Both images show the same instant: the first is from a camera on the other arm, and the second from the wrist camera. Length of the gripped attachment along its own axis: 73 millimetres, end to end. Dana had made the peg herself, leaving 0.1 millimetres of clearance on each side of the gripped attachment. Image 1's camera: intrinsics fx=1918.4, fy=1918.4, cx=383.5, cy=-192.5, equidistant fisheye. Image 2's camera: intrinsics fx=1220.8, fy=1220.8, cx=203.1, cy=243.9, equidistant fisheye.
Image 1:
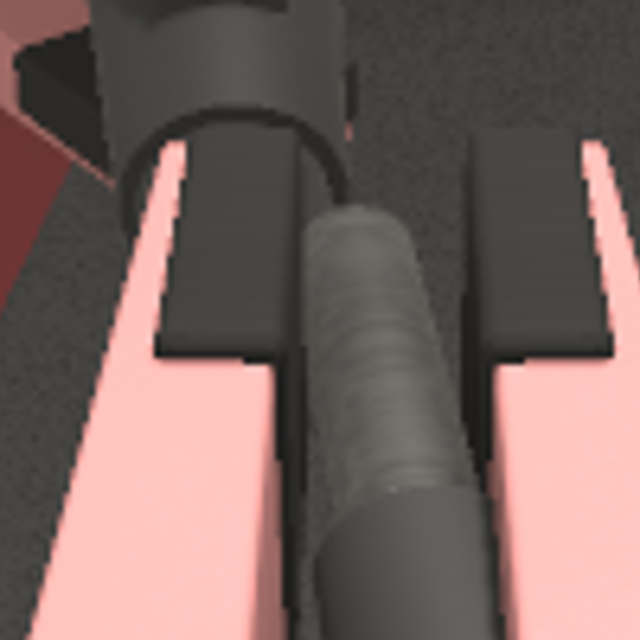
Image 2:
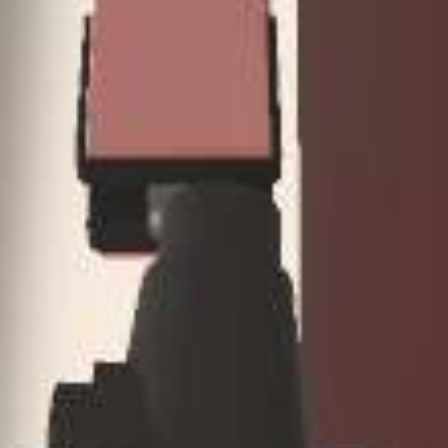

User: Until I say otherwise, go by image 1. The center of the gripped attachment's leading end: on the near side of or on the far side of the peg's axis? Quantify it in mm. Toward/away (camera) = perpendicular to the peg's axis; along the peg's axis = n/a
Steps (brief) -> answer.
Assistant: Image 1: leading end at (242, 286), peg at (349, 243)
Image 2: leading end at (221, 217), peg at (180, 235)
Let g be the gap along the axis, d the offset away from image 1's camera, and s the offset to the right in image 1
s ≈ -7.9 mm
In image 1 it looks -1.4 mm out along the axis: 0.57 g - 0.82 d - 0.04 s = -1.4
In image 2 it looks -2.2 mm out along the axis: 0.79 g + 0.06 d + 0.61 s = -2.2
Solving: g = 3.0 mm, d = 4.2 mm
=> Far side, 4.2 mm
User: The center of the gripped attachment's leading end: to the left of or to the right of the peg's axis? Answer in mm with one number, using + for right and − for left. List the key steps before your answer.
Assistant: Leading end at (242, 286), peg at (349, 243)
Gap along the axis ≈ 2.9 mm
Pushed straight on, it lands at (245, 309)
Its miss has a component of 114.1 px left
Scale that way ≈ 14.44 px/mm
Offset = 114.1 / 14.44 = 7.9 mm
=> -7.9
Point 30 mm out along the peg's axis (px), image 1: (304, 41)
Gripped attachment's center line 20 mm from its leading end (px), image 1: (226, 131)
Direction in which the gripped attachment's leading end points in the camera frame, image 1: [0.12, 0.41, -0.91]
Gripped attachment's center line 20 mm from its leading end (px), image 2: (213, 361)
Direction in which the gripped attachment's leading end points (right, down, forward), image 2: [0.05, -0.81, 0.59]
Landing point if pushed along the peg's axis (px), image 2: (221, 198)
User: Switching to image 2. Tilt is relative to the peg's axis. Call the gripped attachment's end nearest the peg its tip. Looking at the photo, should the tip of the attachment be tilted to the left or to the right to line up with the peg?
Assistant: To the left.
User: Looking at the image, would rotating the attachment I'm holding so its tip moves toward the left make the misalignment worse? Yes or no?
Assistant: No
